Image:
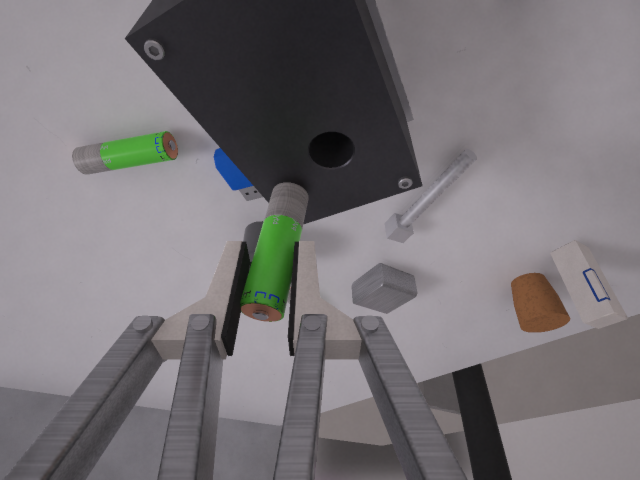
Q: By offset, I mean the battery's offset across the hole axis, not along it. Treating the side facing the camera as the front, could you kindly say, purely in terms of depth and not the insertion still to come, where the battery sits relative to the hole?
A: Behind it

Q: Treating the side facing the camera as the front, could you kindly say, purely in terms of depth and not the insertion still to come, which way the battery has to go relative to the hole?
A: Toward the front

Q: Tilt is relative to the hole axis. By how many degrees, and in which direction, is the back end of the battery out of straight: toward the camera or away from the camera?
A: 2°, away from the camera

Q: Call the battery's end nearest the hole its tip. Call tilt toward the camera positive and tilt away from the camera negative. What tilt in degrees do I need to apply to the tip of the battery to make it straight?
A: -2°

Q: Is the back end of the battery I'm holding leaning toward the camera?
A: No.

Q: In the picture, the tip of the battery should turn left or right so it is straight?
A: left

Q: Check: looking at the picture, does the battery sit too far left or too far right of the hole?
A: Too far left
